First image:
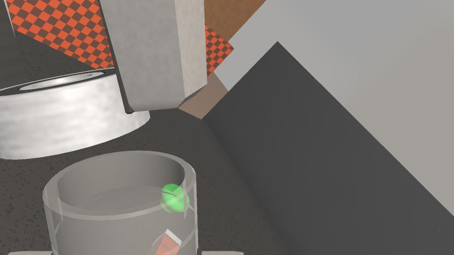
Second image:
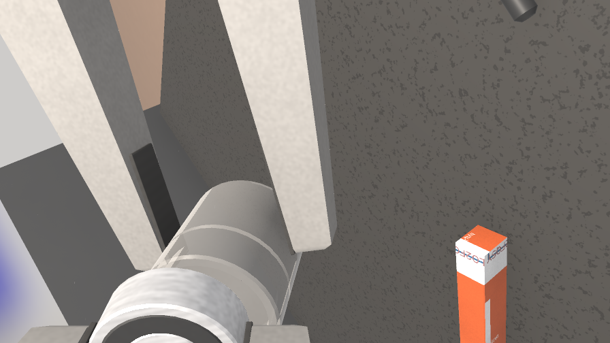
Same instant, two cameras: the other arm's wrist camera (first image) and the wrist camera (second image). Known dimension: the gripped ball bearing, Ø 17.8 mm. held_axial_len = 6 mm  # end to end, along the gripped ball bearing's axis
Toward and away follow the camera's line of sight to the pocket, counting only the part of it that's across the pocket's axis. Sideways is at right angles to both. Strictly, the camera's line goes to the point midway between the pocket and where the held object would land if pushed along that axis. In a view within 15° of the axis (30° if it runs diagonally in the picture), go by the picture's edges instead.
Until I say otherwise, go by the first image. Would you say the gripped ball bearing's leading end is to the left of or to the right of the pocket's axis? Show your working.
Leading end at (77, 131), pocket at (122, 177)
Gap along the axis ≈ 10.1 mm
Pushed straight in, it lands at (87, 203)
Its miss has a component of 37.8 px to the left
Scale that way ≈ 7.53 px/mm
Offset = 37.8 / 7.53 = 5.0 mm
=> left
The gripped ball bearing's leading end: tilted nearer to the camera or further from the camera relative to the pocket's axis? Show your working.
If it were straight, the gripped ball bearing would be seen about 72° from end-on
It's seen about 78° from end-on
Its tail end leans 78 - 72 = 6° further from the camera, so its leading end points nearer to the camera
=> nearer
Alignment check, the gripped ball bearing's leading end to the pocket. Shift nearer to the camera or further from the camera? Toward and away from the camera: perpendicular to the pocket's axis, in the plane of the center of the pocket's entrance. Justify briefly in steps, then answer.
The first image: leading end at (77, 131), pocket at (122, 177)
The second image: leading end at (178, 324), pocket at (208, 315)
Let g be the gap along the axis, d the offset away from the first image's camera, and s the offset to the right in the first image
s ≈ -5.0 mm
In the first image it looks 6.3 mm out along the axis: 0.9 g + 0.43 d + 0.02 s = 6.3
In the second image it looks -2.9 mm across the axis (right is positive): 0.86 d - 0.51 s = -2.9
Solving: g = 10.1 mm, d = -6.3 mm
=> further
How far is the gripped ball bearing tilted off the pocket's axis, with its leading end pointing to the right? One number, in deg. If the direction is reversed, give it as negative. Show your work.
Leading end at (77, 131)
10 mm back along its center line: (54, 48)
If it were straight, that would be at (65, 48)
The difference has a component of 12.5 px to the left
At about 9.54 px/mm, that's 12.5 / 9.54 = 1.3 mm
Its tail end leans asin(1.3 / 10) = 7° that way, so its leading end points to the right
=> +7
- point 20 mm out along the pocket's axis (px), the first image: (108, 42)
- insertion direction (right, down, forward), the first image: [0.00, 0.95, 0.32]
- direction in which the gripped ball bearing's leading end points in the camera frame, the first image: [0.16, 0.95, 0.28]
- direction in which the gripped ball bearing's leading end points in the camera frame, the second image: [0.00, -0.46, 0.89]
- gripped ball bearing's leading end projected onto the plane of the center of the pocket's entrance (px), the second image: (205, 273)
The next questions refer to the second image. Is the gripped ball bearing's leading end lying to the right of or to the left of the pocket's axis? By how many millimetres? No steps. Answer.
left, 3.1 mm
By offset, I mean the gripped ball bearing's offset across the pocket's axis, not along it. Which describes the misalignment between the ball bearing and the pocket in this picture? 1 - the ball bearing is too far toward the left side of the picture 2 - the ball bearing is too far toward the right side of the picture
1
